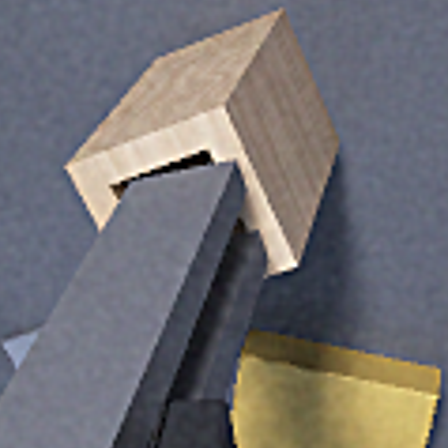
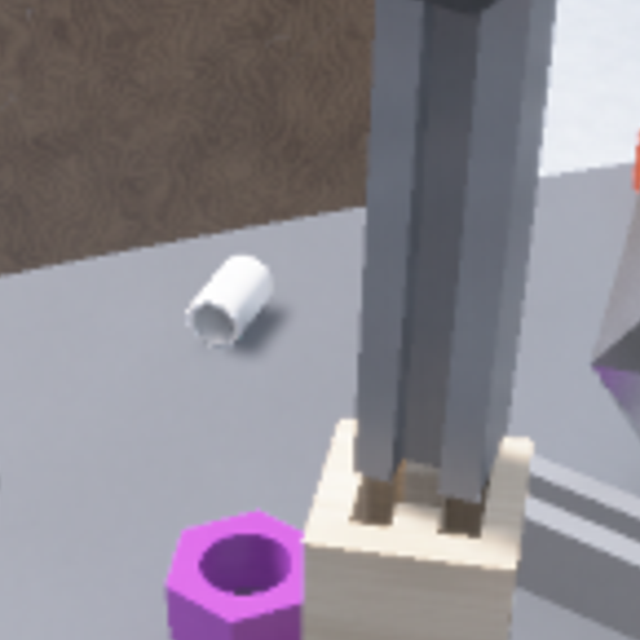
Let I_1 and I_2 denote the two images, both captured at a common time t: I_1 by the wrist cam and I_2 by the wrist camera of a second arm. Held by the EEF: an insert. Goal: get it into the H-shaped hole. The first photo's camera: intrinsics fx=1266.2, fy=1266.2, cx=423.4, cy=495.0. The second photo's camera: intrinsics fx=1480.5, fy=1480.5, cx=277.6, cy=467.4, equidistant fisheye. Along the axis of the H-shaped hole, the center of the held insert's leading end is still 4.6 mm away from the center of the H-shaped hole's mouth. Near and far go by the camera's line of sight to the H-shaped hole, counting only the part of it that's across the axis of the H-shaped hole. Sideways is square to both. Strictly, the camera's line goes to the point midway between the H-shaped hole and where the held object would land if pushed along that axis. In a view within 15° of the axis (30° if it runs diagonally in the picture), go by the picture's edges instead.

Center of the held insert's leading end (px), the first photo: (201, 221)
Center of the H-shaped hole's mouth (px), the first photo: (183, 217)
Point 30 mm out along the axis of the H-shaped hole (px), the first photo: (147, 280)
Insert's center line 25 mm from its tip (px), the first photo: (176, 276)
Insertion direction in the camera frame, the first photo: [0.06, -0.56, 0.83]
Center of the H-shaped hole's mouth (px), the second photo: (423, 489)
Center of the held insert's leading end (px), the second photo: (431, 451)
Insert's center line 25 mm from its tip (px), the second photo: (443, 325)
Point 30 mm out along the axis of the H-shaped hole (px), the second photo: (431, 339)
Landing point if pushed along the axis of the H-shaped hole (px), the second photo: (430, 472)
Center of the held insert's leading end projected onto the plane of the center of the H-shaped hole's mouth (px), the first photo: (206, 212)
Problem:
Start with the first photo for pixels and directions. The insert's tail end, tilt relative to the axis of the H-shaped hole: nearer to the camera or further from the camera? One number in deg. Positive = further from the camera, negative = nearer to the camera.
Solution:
0
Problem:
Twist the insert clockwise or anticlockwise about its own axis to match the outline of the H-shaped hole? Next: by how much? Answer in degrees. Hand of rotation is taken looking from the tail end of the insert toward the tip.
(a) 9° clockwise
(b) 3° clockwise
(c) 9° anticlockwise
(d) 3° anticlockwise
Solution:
c
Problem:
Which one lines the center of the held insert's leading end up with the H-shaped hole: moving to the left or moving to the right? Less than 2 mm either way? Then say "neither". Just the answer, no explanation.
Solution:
Left
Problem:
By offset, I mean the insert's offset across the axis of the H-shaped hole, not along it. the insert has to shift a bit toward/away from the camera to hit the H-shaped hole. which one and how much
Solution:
away, 3.4 mm
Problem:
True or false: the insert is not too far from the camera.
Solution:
True
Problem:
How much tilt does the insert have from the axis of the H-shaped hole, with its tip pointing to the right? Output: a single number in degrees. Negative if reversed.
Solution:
-2
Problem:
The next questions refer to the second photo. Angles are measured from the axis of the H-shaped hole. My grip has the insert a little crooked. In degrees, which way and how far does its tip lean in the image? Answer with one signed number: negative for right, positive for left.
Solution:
2°
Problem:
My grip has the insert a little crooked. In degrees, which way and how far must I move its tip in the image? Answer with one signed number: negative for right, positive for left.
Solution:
-2°
